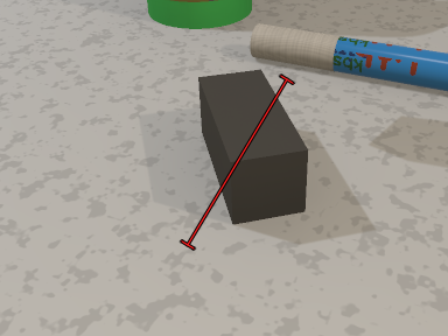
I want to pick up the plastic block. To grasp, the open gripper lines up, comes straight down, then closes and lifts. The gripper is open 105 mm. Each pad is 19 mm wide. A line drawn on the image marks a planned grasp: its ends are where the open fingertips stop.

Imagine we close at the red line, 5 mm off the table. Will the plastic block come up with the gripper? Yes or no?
Yes
